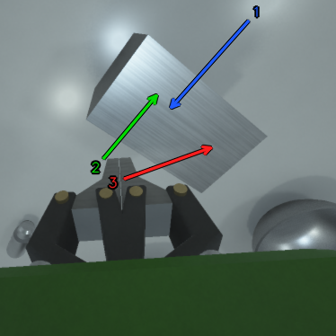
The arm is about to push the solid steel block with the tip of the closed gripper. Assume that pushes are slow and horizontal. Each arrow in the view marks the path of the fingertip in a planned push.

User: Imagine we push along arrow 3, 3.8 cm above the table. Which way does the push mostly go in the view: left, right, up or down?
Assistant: right

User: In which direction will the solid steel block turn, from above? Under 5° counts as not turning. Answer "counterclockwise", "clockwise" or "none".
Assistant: counterclockwise
